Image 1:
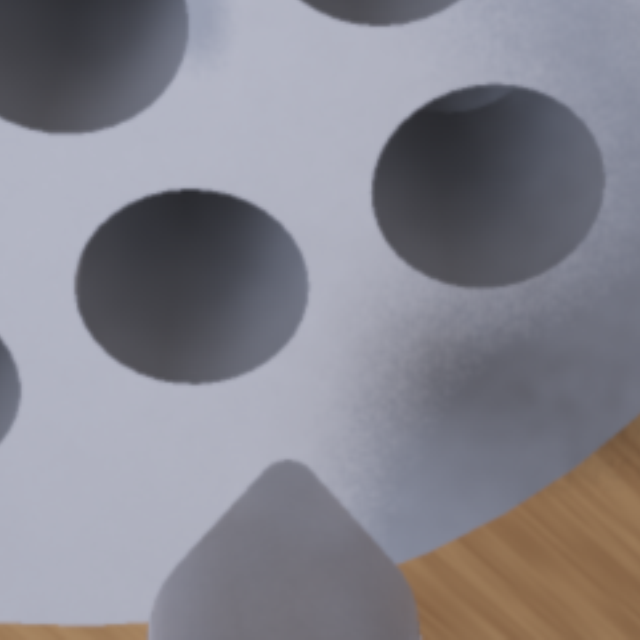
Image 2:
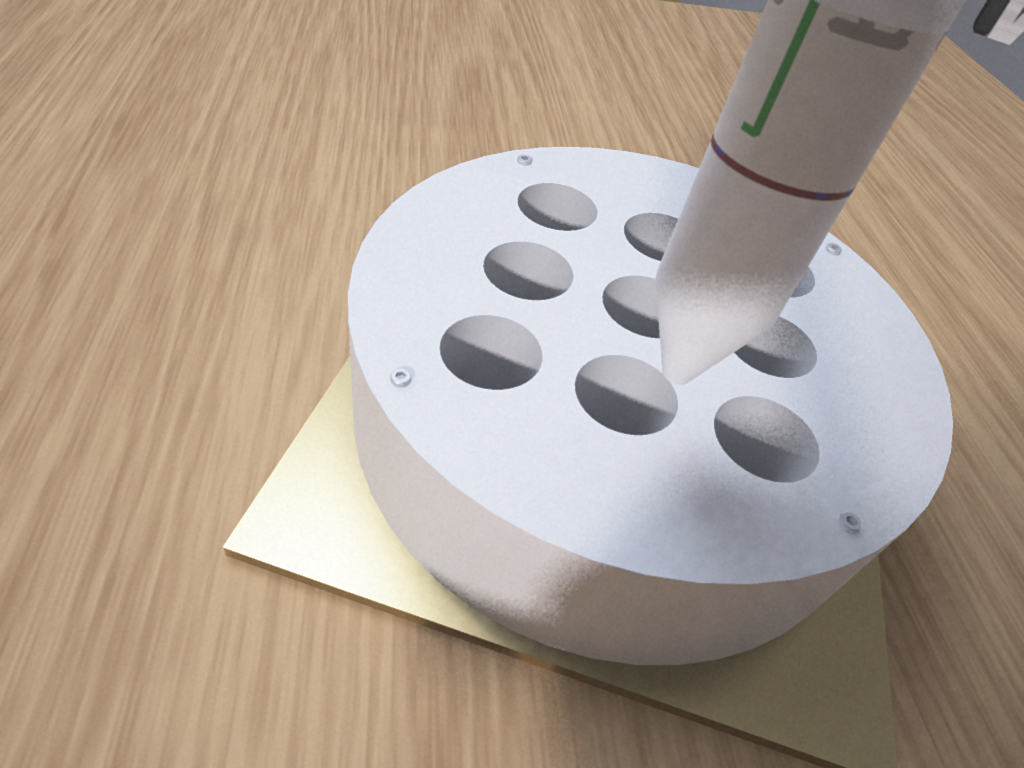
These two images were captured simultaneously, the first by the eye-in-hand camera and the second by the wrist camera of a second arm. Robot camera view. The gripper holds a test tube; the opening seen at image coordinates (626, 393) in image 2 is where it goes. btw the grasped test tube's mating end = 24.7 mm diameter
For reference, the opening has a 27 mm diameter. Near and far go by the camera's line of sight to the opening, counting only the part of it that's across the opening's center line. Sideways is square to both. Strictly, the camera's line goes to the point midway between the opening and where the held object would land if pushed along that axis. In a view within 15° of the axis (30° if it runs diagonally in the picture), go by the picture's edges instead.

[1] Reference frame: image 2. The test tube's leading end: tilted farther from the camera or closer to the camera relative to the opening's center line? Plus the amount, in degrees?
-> 5° closer
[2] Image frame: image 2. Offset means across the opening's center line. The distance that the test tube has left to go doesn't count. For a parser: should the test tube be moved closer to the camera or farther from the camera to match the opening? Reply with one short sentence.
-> It should be moved farther from the camera.
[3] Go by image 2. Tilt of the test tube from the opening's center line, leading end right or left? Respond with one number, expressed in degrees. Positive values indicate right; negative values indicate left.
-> -1
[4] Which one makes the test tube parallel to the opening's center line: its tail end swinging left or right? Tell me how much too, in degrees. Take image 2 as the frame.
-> 1° left
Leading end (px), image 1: (287, 484)
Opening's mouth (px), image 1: (192, 289)
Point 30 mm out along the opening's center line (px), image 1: (173, 463)
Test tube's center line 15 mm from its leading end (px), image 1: (285, 580)
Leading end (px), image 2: (676, 374)
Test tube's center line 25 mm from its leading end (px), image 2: (722, 281)
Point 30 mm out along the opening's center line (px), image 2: (662, 305)
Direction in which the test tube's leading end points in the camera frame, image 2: [-0.19, 0.71, 0.68]
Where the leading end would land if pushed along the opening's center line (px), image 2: (645, 437)
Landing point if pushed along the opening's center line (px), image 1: (288, 352)
